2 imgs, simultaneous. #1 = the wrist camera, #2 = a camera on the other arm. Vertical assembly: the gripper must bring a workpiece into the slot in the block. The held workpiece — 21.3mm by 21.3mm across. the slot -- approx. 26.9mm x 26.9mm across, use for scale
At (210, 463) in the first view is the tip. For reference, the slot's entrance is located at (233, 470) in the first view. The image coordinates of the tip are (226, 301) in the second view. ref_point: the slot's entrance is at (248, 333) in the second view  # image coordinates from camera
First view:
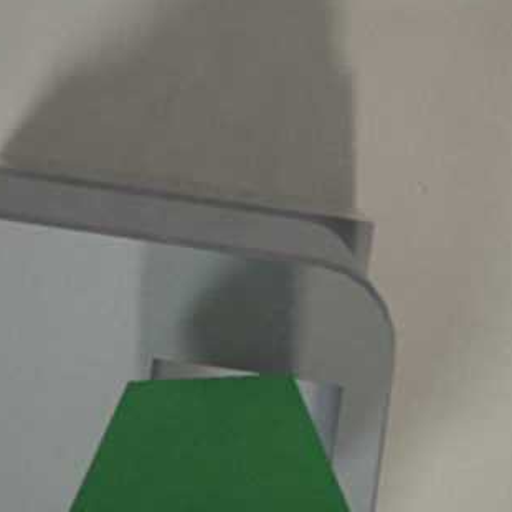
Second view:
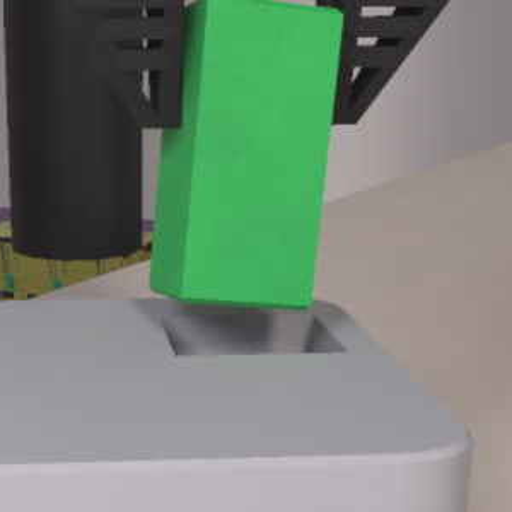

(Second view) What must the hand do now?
Tilt the workpiece's rear end 4° to the left and 8° nearer to the camera, pivoting on its tip. Roll it 8° clockwise, as seen from its rear end. Shift the workpiece 3.7 mm to the right and 3.1 mm nearer to the camera. Then guide it straight in.
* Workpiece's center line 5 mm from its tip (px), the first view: (210, 487)
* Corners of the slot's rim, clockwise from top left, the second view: (158, 317), (313, 314), (348, 352), (175, 356)
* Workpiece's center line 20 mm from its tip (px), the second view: (238, 175)
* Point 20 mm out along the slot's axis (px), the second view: (252, 209)
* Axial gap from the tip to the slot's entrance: 4.6 mm
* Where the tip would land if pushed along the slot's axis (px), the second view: (225, 329)
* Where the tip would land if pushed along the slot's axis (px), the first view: (214, 439)
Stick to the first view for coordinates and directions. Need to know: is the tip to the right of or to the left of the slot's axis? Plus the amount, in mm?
Left, 3.2 mm
